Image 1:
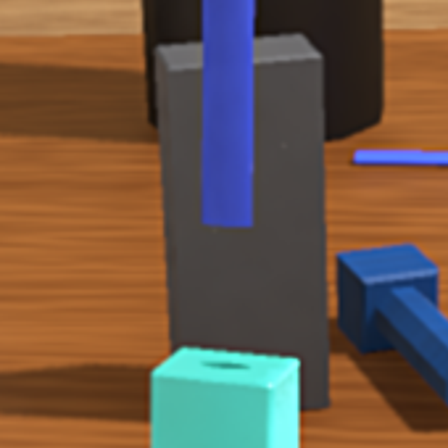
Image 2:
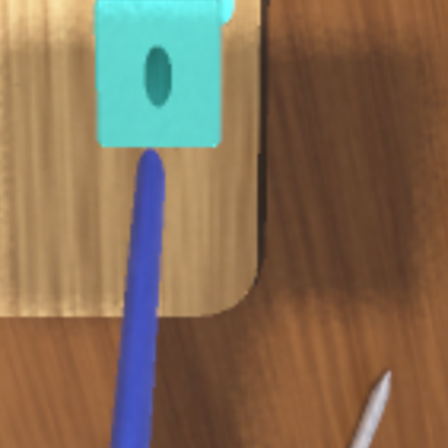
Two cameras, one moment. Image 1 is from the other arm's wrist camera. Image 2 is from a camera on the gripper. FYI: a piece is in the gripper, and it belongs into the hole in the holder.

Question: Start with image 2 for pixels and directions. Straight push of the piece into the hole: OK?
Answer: Yes. It's lined up and straight, so push it straight in.
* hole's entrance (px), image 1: (225, 365)
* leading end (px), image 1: (226, 224)
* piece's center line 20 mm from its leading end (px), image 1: (227, 92)
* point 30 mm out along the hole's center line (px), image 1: (226, 172)
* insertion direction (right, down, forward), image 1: [0.01, 0.98, 0.17]
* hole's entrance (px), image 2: (158, 76)
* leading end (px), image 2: (150, 182)
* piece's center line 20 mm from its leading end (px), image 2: (140, 308)
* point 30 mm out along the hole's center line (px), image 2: (147, 228)
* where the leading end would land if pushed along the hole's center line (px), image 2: (158, 76)
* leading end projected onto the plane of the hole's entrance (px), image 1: (226, 365)
